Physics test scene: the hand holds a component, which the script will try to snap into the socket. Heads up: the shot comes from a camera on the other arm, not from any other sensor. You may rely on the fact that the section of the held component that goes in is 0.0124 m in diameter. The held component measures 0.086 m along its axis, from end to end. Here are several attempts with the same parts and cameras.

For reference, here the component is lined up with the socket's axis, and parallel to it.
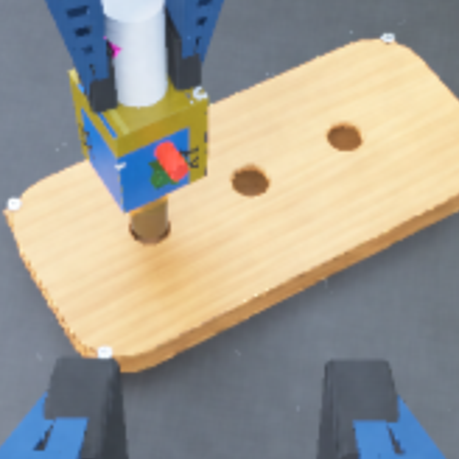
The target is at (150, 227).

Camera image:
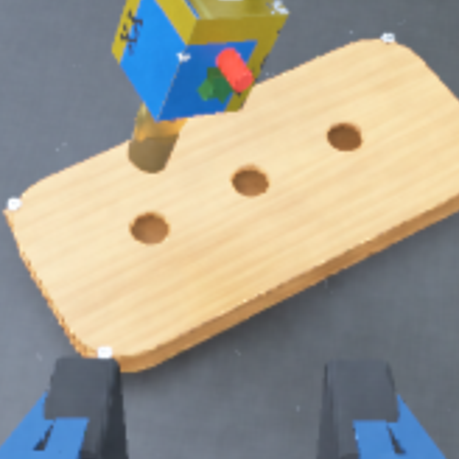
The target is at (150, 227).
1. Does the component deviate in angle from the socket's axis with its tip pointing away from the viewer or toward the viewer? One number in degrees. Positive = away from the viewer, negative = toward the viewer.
-5

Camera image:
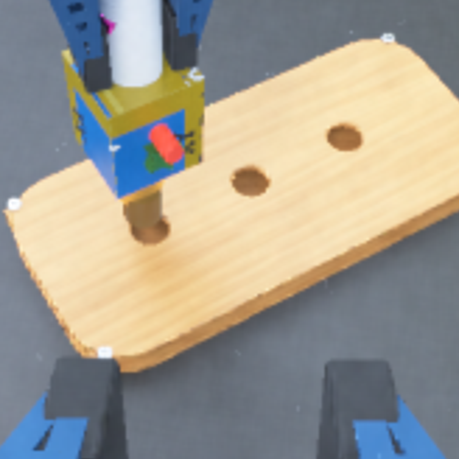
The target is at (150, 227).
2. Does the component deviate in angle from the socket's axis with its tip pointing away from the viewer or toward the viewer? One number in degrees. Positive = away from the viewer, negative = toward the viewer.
-1

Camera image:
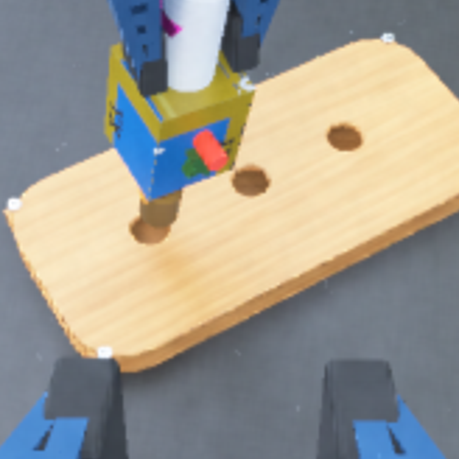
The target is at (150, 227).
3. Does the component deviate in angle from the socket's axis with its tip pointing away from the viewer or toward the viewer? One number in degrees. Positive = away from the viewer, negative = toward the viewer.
1

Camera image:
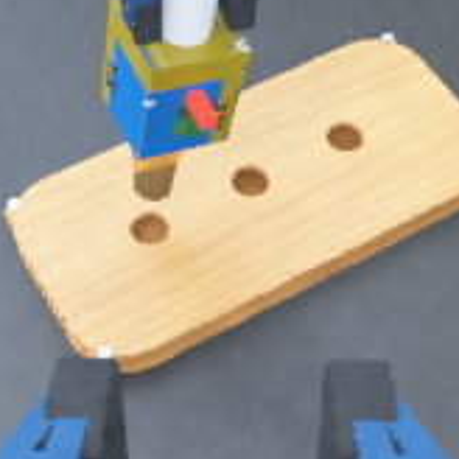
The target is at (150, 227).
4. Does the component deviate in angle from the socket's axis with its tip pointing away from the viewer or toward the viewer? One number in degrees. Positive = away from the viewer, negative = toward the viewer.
-3

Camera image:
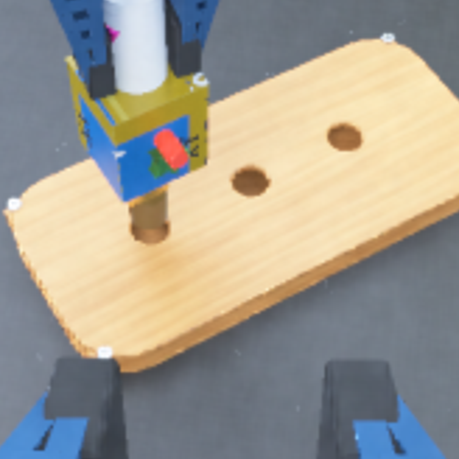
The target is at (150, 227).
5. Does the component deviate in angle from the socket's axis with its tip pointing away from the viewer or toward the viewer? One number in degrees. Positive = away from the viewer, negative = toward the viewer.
0

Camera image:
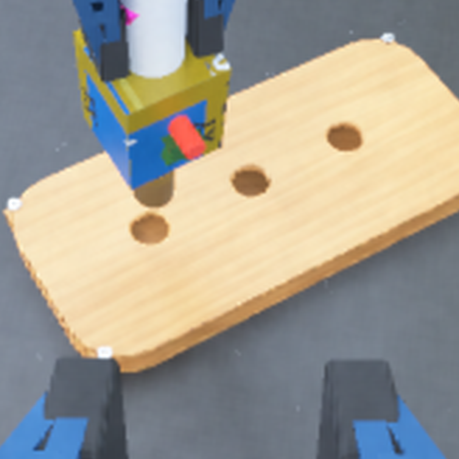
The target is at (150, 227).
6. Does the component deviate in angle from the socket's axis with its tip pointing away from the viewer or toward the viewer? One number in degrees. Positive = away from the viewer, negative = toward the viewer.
6

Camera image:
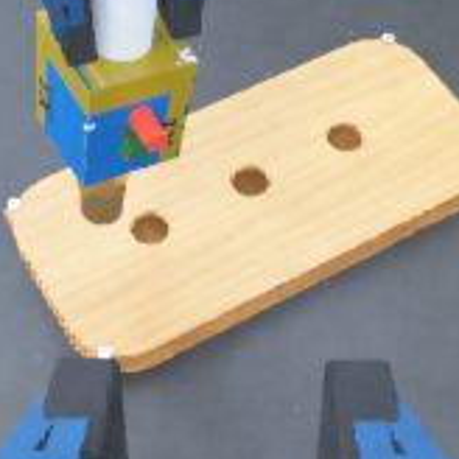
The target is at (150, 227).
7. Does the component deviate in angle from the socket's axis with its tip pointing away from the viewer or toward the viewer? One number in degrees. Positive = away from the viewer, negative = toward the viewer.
-2
